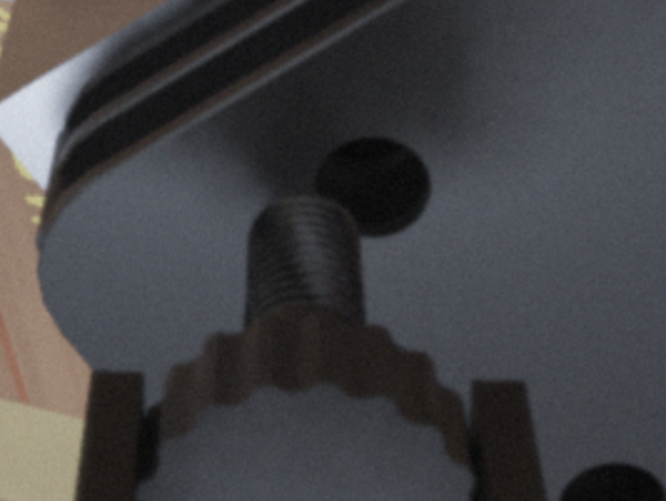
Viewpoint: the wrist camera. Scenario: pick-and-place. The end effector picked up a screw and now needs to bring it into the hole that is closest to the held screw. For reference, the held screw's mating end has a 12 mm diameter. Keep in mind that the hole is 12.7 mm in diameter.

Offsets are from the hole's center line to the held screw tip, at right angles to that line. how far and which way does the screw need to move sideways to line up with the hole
7.5 mm right
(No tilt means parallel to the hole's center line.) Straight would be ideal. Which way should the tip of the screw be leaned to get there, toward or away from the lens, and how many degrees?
Toward the lens, 2°
